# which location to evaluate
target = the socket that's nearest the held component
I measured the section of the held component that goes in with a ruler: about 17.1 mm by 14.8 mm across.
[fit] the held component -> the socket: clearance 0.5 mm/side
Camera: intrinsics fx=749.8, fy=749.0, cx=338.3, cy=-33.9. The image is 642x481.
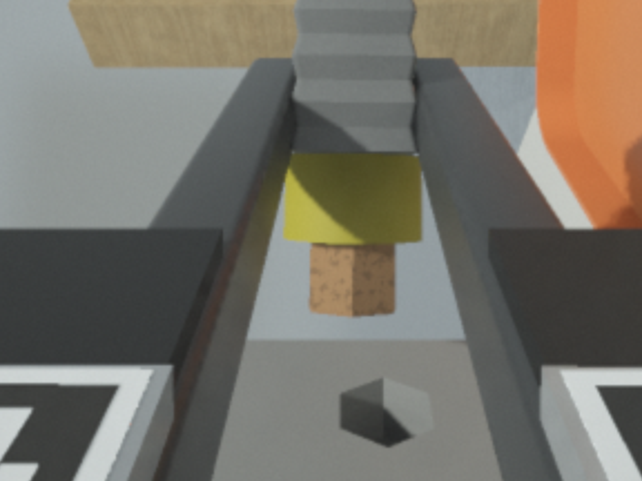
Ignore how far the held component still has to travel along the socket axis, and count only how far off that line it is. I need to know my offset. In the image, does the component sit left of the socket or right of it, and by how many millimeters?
Left of it, 5.7 mm
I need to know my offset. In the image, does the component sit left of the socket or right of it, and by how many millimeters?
Left of it, 5.7 mm
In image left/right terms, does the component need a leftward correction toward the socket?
No
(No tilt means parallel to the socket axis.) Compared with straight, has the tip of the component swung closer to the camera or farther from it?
closer
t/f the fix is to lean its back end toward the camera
true
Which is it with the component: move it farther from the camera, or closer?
Move it closer to the camera, 3.3 mm.
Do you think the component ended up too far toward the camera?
No
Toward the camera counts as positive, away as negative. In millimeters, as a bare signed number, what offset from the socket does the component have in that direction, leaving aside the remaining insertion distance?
-3.3
